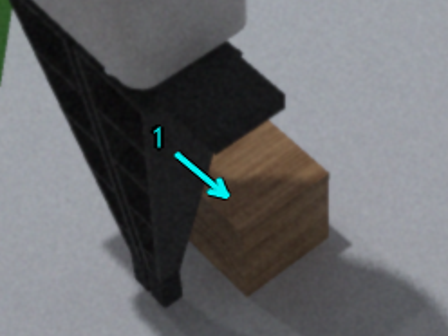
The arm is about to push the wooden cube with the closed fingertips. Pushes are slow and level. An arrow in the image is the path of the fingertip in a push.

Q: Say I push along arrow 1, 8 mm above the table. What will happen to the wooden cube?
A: It slides along with almost no turn.
